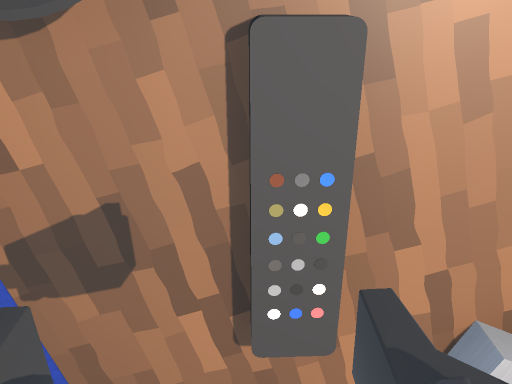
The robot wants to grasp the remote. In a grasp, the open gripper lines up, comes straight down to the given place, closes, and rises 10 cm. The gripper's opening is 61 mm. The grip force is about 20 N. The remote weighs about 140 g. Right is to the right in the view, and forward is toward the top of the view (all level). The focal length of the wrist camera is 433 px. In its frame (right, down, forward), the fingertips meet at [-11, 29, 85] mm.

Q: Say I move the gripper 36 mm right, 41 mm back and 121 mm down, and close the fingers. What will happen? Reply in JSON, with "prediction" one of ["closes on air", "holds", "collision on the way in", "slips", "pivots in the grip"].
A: {"prediction": "closes on air"}
